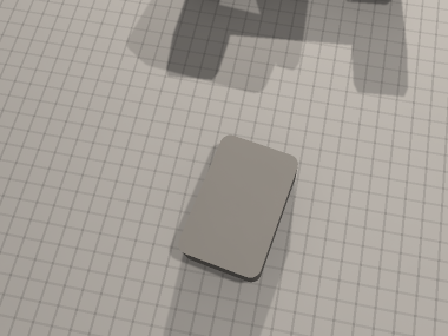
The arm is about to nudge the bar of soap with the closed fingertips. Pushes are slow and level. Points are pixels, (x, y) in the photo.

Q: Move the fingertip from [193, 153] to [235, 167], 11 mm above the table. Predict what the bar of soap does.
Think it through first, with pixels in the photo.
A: In the photo, it goes mostly right.
The center of mass is at [240, 207].
The push's line passes above the center of mass.
Pushing right, above the center of mass, turns it clockwise.
Answer: It slides, and turns clockwise by about 20° (seen from above).
